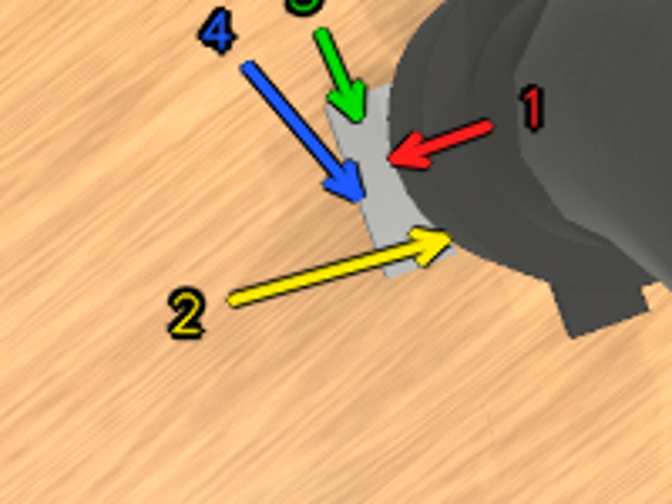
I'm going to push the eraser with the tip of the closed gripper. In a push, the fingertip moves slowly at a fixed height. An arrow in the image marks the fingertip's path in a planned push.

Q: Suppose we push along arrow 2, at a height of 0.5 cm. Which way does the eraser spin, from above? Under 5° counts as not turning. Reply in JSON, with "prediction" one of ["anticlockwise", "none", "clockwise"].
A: {"prediction": "anticlockwise"}
